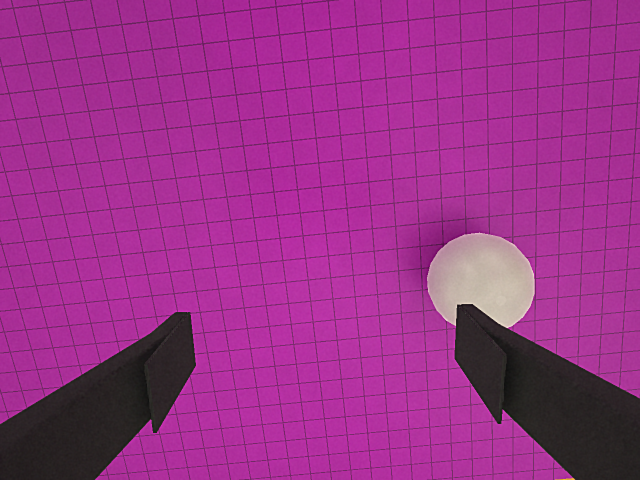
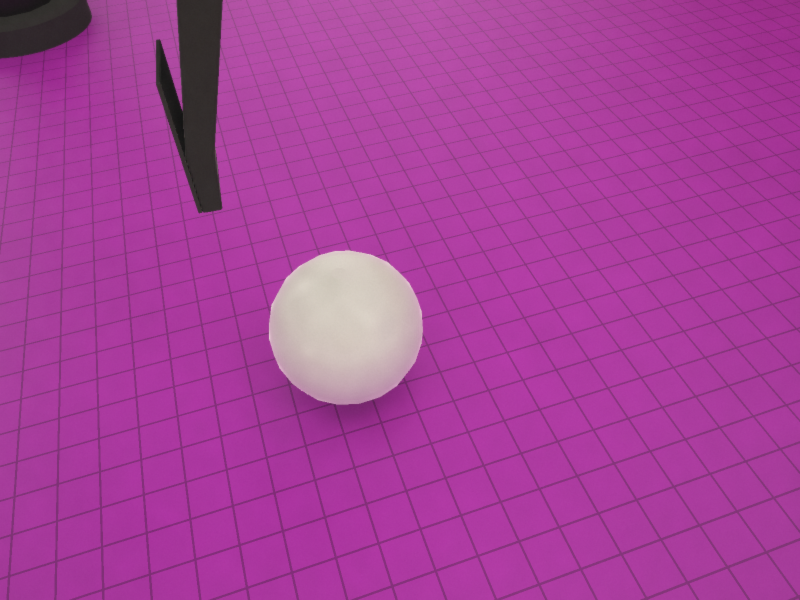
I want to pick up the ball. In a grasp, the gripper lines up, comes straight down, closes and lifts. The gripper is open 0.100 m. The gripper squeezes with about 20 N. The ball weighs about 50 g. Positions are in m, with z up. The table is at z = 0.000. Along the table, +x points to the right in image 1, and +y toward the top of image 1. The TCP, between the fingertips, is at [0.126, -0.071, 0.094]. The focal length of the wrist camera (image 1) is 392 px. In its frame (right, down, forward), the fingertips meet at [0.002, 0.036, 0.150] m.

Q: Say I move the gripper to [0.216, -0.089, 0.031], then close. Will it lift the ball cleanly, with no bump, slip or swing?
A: Yes
